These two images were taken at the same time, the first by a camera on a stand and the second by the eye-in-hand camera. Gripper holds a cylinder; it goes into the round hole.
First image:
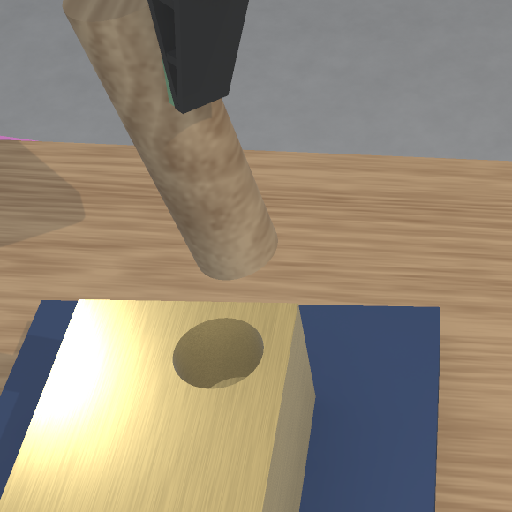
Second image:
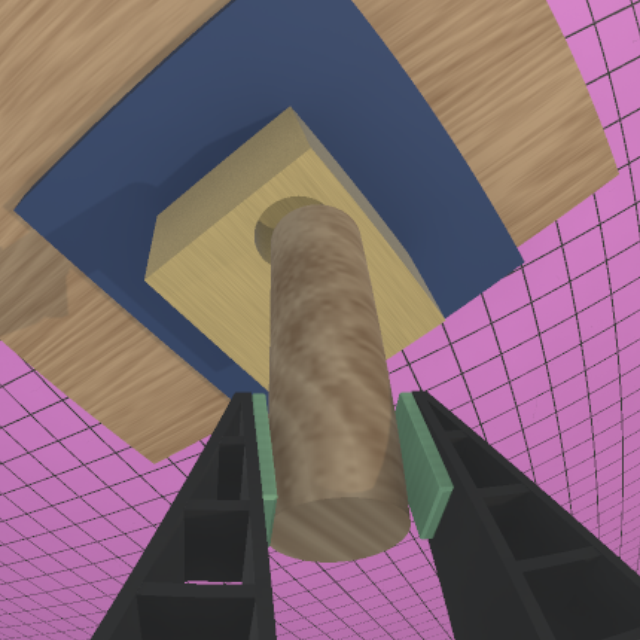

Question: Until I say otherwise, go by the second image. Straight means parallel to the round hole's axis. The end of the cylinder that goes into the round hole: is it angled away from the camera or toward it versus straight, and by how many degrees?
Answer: Toward the camera, 5°

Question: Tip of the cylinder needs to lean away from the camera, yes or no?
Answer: Yes

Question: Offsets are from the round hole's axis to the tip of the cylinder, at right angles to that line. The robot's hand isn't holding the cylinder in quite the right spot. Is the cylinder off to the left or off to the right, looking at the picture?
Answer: It's off to the right.

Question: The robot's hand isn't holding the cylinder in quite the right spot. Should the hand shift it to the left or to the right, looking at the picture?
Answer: It should shift it to the left.

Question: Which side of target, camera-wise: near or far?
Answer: Near.

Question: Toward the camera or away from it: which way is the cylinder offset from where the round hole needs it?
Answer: Toward
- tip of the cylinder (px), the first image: (237, 248)
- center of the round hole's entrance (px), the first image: (218, 352)
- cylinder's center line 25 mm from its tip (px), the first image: (205, 181)
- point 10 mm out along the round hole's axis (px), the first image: (211, 330)
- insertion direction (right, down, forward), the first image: [0.01, 0.65, 0.76]
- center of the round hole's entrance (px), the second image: (296, 235)
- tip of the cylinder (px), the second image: (316, 243)
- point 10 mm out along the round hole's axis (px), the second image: (300, 250)
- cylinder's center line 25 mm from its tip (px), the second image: (322, 308)
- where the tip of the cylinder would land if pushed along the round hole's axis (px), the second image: (299, 193)
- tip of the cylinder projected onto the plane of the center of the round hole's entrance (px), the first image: (256, 325)
